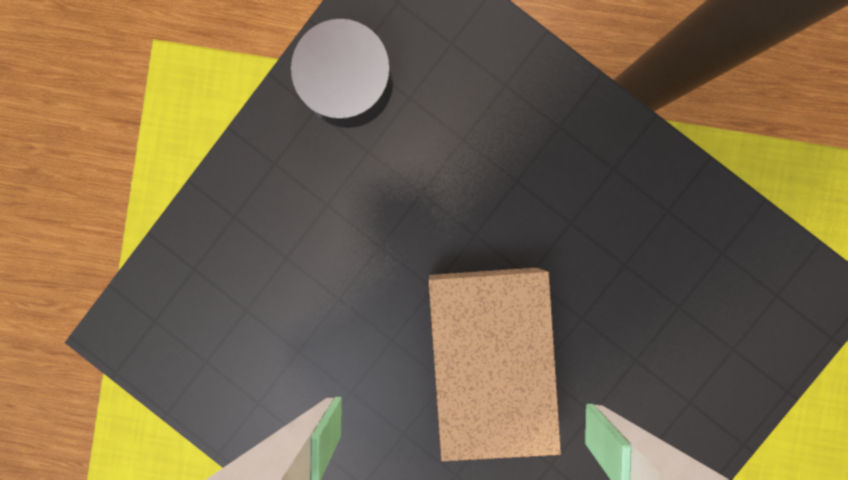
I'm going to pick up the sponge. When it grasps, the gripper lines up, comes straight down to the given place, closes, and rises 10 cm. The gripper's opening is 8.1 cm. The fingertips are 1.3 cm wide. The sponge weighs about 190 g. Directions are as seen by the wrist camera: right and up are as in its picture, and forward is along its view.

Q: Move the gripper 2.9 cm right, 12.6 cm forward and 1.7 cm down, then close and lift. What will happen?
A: It's held firmly, and lifts cleanly.
